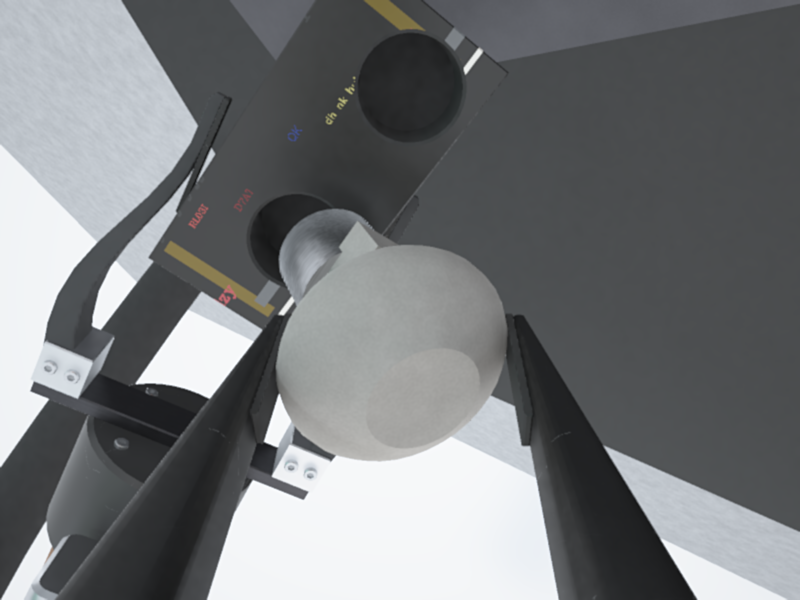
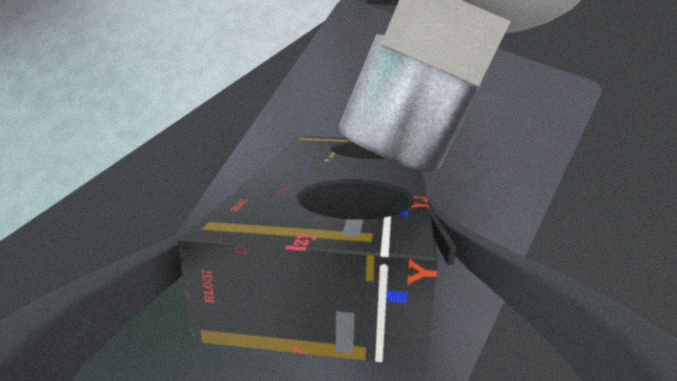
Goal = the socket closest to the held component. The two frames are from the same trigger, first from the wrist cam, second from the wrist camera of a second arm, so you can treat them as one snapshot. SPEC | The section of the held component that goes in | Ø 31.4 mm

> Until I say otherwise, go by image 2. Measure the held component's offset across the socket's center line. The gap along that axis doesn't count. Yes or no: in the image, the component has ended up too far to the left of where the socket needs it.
No

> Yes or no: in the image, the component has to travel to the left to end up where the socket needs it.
Yes

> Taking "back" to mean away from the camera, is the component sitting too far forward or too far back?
too far back

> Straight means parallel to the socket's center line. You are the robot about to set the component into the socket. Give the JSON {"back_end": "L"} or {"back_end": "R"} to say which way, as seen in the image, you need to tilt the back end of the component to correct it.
{"back_end": "L"}

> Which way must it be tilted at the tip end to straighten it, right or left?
right

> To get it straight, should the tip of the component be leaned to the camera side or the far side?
Lean it 5° to the far side.

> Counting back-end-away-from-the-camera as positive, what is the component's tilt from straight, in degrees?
5 degrees
